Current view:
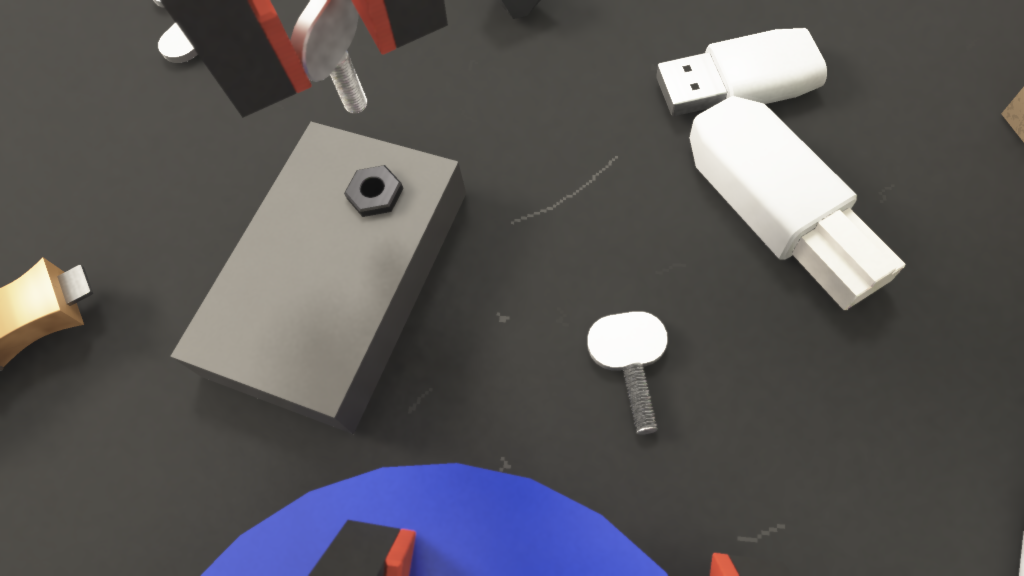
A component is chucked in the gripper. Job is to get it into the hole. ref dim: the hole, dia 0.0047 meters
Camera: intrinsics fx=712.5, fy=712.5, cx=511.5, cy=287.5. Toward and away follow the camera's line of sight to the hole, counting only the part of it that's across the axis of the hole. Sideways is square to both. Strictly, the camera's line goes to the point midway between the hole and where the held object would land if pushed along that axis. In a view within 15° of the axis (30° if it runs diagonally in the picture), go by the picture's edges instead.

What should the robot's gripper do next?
Tilt the component's top 5 degrees to the far side, pivoting on its tip. Move the component 3.4 mm left. Then guide it straight in.
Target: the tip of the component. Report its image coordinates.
(356, 104)
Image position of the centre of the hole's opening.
(372, 187)
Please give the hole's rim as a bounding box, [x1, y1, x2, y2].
[360, 177, 383, 197]
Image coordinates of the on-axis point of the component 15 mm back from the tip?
(331, 45)
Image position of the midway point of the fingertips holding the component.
(321, 22)
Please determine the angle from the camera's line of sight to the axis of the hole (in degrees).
37
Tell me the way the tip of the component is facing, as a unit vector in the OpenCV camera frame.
[0.05, 0.35, 0.93]
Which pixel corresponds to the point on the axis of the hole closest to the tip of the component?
(338, 113)
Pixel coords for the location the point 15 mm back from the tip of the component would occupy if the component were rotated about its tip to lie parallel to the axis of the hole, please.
(328, 38)
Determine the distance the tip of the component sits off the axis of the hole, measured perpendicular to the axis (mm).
3.4
